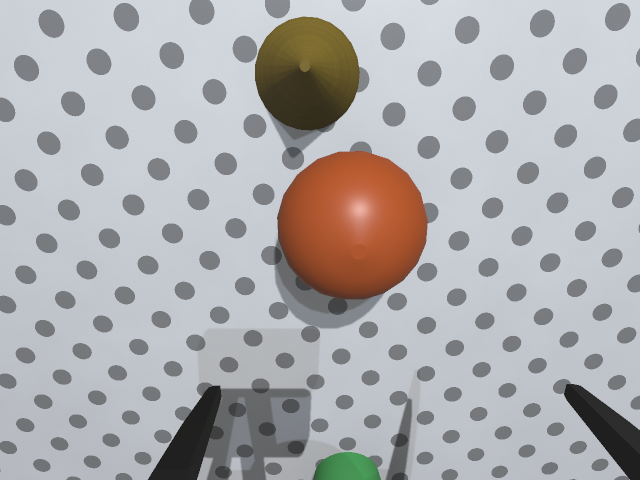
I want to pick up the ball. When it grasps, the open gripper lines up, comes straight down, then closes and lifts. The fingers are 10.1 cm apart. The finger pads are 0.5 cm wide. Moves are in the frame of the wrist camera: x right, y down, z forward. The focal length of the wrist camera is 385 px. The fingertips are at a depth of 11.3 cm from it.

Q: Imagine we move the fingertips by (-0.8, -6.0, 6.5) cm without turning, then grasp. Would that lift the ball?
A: Yes
